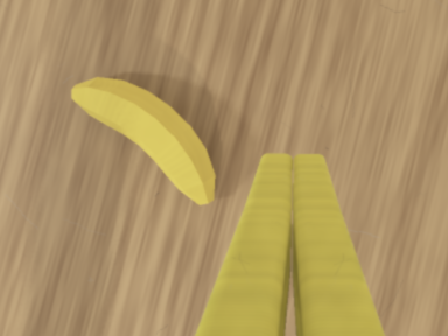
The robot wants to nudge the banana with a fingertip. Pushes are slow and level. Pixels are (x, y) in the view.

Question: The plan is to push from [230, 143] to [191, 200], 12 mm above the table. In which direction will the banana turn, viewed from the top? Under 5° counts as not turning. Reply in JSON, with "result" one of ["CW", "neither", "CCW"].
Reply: {"result": "CW"}
